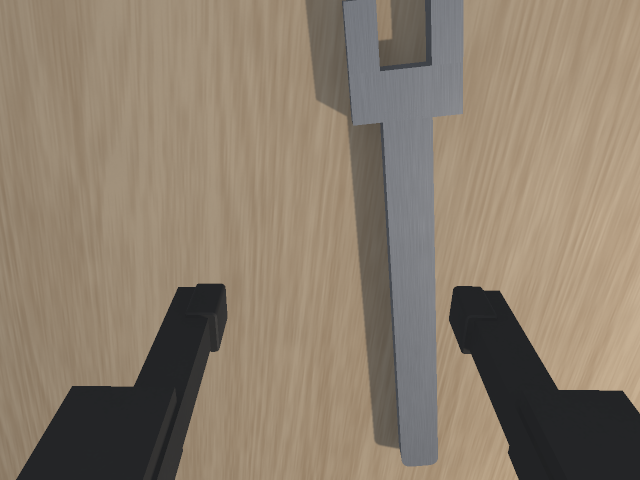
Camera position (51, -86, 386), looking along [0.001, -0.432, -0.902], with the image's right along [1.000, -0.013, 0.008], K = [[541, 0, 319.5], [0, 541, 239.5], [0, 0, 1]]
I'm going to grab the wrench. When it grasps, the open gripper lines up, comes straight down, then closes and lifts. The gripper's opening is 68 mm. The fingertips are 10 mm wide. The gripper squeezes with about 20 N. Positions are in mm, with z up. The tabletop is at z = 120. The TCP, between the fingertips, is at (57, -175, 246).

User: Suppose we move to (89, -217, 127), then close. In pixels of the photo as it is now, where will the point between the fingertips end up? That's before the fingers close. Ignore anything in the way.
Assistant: (389, 250)

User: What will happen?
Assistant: It's held firmly, and lifts cleanly.
